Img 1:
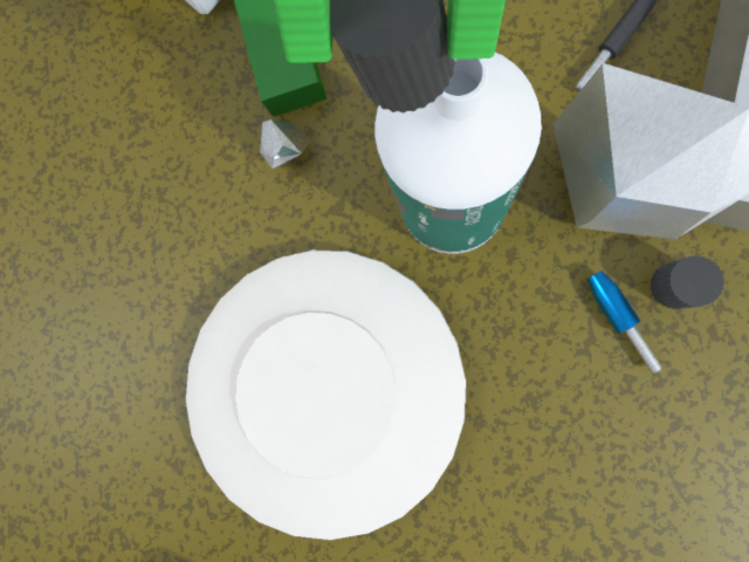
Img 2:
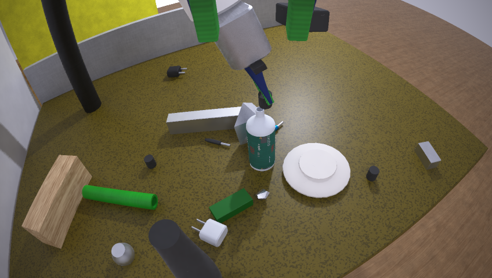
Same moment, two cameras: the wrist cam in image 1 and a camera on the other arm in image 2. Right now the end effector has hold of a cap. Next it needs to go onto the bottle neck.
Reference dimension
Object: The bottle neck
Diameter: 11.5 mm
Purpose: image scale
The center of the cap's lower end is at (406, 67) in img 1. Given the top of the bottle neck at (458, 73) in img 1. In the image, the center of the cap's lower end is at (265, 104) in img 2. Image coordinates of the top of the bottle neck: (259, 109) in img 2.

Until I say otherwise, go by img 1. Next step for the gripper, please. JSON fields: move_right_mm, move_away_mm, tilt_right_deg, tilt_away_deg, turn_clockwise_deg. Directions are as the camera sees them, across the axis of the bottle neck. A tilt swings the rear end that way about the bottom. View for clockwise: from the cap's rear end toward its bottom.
{"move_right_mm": 9.6, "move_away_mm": 4.5, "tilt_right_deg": 7, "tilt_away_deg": -3, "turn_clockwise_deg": 0}
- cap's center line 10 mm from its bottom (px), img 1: (394, 34)
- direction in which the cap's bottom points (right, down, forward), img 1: [0.25, 0.14, 0.96]
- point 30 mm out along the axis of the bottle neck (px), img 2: (258, 90)
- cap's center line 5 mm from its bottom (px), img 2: (265, 101)
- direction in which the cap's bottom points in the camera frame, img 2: [0.08, 0.60, 0.79]
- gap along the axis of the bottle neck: 13.2 mm
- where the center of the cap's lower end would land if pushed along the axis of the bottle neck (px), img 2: (265, 112)
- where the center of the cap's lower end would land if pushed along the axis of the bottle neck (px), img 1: (411, 98)
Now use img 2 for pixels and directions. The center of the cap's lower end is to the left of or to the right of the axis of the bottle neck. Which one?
right
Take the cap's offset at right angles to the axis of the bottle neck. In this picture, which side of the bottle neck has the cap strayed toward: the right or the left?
It has strayed toward the right.
